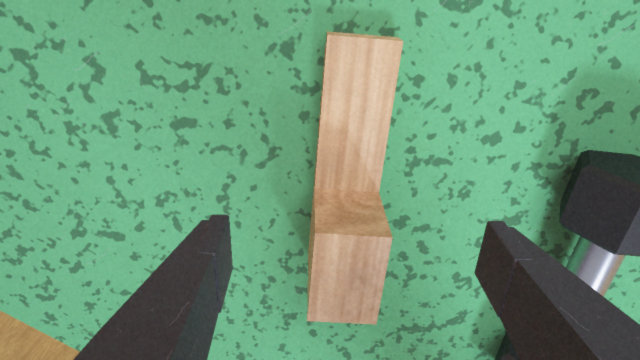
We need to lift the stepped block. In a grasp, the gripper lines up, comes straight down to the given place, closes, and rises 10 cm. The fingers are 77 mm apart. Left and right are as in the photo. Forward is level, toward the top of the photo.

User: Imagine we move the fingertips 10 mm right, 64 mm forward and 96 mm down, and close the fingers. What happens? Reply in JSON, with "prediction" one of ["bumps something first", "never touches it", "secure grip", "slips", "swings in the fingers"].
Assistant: {"prediction": "never touches it"}

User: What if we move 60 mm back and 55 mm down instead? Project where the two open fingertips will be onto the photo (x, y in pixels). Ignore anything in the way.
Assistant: (262, 279) and (419, 282)

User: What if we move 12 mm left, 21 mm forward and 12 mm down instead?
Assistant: (192, 164) and (438, 171)

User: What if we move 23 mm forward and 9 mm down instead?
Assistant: (229, 161) and (482, 168)

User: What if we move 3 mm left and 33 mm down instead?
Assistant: (238, 191) and (440, 196)

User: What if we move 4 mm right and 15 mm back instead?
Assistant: (248, 280) and (484, 284)

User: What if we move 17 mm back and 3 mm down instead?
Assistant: (237, 280) and (468, 285)
